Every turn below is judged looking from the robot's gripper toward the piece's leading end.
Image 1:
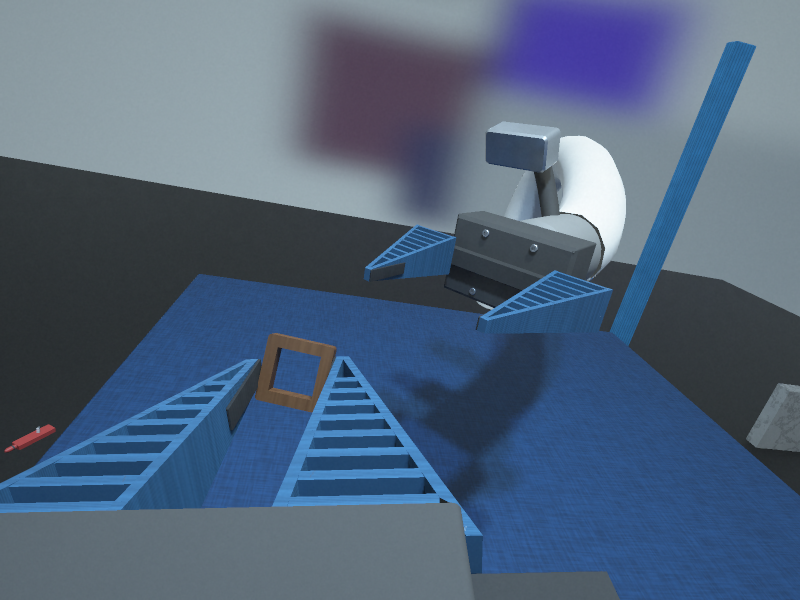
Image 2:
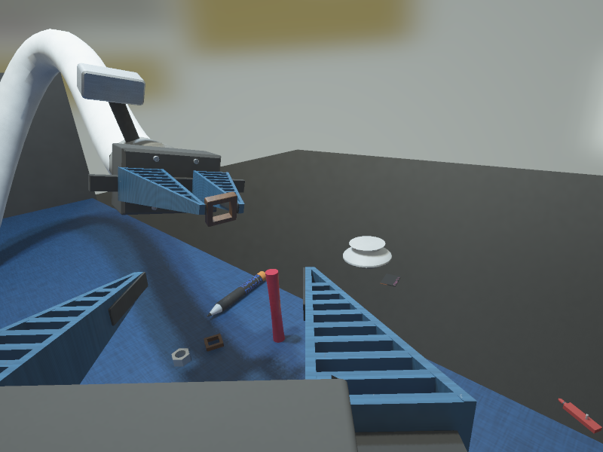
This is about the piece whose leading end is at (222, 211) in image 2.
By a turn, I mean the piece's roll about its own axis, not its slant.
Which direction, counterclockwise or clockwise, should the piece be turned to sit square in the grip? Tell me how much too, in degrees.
counterclockwise, 14°

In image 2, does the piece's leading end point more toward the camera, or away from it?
toward
